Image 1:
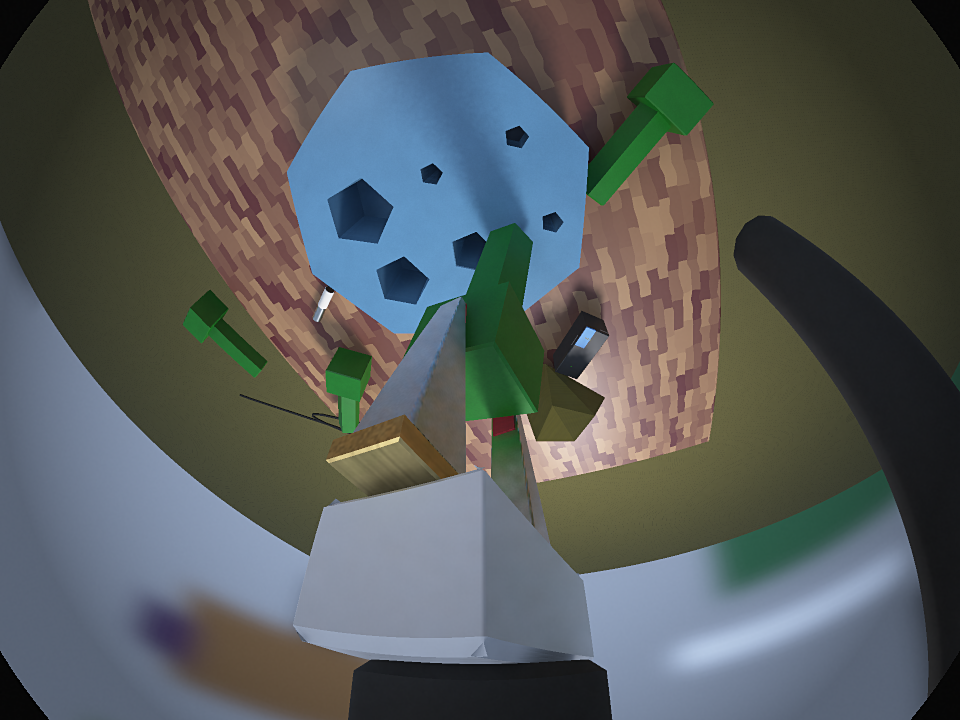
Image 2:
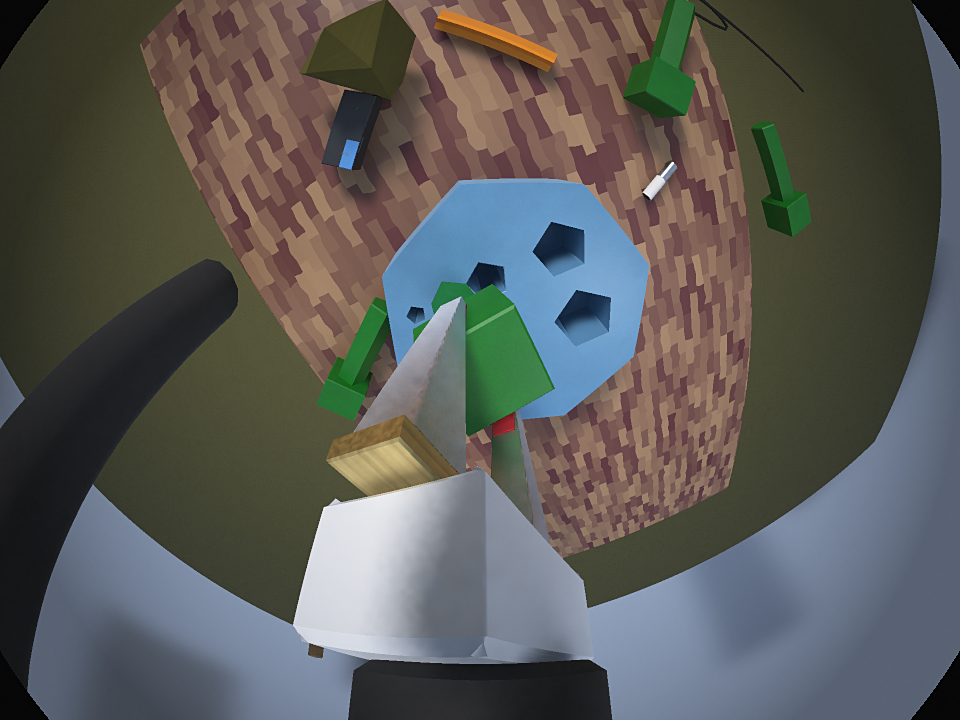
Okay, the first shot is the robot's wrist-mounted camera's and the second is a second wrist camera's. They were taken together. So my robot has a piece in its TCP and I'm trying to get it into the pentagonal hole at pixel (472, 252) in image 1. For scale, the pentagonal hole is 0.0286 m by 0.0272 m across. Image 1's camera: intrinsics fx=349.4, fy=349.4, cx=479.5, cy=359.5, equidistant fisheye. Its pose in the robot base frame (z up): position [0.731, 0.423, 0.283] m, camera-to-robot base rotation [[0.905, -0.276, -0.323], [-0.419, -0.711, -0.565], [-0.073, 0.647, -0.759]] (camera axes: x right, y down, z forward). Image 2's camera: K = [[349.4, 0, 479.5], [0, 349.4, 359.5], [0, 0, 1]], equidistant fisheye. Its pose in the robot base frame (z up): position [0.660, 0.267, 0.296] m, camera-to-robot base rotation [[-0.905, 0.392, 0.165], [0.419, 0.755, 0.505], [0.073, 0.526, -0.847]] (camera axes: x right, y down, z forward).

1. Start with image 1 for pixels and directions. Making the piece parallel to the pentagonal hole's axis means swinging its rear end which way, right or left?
Right
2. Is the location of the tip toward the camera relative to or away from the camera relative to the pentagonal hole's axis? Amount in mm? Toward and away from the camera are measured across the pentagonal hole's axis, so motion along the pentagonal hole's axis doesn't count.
Toward, 13.0 mm
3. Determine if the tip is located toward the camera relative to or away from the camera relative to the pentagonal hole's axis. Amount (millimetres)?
Toward, 13.0 mm
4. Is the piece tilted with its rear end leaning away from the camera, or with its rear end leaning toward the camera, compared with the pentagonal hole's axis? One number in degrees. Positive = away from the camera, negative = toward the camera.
8
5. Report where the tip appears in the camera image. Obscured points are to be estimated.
(510, 241)
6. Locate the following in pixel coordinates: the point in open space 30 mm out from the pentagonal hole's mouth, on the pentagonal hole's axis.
(467, 271)
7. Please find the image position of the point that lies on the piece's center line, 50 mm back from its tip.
(498, 285)
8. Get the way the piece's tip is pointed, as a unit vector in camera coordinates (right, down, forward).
[0.20, -0.73, 0.66]
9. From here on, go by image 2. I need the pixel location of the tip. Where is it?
(451, 298)
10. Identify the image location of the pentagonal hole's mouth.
(487, 281)
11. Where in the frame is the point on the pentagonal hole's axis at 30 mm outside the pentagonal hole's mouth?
(492, 296)
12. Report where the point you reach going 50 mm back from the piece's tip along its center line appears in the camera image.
(462, 320)
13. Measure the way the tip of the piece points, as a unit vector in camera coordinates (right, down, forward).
[-0.20, -0.40, 0.89]
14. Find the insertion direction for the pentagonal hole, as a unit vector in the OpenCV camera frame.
[-0.07, -0.53, 0.85]
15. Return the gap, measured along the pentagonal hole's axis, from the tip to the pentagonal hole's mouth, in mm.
4.7 mm
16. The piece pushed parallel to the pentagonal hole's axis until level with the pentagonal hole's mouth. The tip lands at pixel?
(451, 296)
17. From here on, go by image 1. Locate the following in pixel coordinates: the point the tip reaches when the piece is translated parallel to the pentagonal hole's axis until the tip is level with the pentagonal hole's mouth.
(510, 239)
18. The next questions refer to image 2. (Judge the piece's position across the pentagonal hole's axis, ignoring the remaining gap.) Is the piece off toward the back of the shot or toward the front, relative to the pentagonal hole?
Toward the back
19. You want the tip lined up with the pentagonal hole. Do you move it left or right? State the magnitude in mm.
Right, 26.3 mm
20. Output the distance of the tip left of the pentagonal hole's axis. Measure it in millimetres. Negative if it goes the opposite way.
26.3
